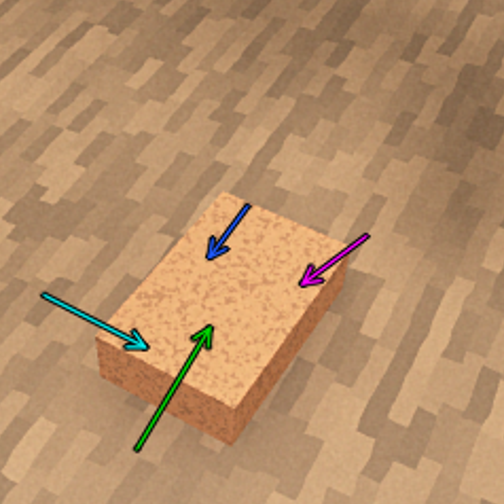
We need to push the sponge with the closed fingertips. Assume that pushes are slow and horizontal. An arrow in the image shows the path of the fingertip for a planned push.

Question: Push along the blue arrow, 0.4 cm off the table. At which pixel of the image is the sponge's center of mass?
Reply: (226, 311)

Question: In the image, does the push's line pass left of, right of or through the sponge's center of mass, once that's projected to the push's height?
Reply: Left of it

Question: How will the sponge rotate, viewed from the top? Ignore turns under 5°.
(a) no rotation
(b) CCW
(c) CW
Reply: b
